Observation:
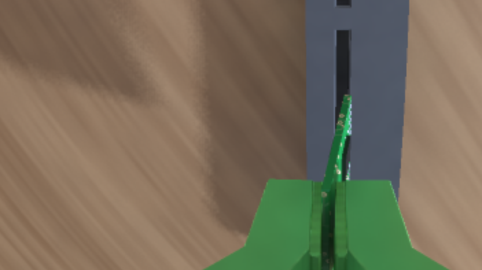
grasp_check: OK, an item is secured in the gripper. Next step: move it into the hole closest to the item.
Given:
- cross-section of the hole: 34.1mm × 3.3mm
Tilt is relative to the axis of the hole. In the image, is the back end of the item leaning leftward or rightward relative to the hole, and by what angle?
Leftward, 8°
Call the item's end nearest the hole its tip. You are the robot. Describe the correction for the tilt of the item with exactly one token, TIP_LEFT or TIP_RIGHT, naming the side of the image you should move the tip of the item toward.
TIP_LEFT
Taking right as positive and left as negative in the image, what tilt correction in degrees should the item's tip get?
-8°
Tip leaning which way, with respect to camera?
Toward the camera.
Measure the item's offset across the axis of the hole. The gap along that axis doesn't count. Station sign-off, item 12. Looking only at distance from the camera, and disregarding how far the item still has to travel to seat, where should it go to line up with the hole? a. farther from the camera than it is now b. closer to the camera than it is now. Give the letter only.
b
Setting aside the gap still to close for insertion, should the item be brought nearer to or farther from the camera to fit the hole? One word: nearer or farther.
nearer
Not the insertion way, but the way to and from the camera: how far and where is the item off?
10.5 mm too far from the camera
